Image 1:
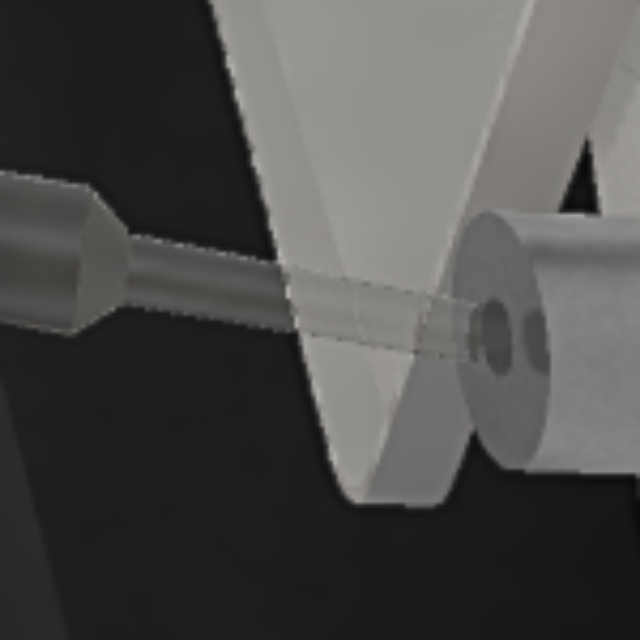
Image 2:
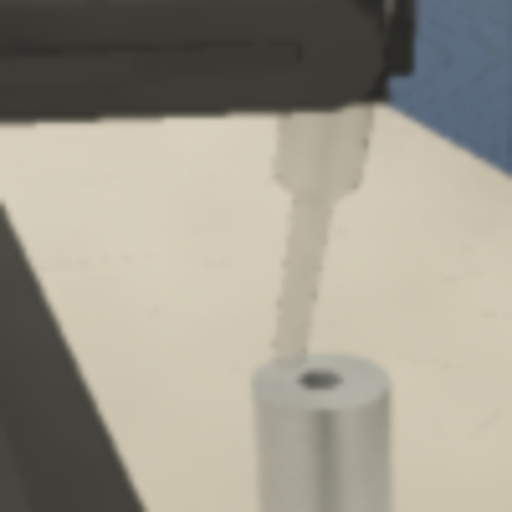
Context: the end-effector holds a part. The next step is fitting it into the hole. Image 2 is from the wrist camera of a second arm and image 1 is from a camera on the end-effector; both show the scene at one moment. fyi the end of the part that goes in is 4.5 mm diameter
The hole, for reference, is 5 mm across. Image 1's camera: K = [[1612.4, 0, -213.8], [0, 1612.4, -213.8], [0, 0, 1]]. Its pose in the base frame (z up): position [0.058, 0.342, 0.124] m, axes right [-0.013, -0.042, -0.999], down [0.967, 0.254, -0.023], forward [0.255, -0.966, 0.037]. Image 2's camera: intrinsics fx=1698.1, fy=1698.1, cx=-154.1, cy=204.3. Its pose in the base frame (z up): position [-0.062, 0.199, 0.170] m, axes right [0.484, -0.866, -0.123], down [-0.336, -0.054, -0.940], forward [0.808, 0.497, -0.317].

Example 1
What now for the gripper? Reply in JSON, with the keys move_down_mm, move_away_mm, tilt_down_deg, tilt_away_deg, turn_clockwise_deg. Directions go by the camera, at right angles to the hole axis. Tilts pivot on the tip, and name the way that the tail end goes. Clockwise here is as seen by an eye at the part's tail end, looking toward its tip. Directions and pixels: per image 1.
{"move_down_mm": 0.2, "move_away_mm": 3.8, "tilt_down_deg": 9, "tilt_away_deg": -7, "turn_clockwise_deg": 0}
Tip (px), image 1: (475, 333)
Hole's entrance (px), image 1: (496, 337)
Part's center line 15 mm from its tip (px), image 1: (228, 287)
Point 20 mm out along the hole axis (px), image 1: (184, 326)
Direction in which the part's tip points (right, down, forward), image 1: [0.97, 0.13, -0.20]
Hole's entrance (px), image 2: (320, 380)
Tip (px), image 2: (287, 363)
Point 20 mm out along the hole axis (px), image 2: (313, 219)
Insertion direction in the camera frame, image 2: [0.12, 0.94, 0.32]
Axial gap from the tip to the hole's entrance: 3 mm
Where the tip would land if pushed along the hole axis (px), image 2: (288, 385)
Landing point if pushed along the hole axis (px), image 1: (520, 334)

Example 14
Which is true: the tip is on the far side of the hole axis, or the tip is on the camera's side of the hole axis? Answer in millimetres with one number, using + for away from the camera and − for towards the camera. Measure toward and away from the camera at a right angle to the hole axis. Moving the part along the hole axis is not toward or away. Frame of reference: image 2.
-1

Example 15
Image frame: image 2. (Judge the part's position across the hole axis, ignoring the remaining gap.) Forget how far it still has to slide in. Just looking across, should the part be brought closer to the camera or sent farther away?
farther away

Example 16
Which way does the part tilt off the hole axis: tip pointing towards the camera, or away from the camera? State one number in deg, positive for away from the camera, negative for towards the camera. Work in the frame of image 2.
6

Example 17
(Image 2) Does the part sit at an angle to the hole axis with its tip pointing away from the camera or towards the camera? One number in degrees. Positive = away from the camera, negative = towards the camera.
6
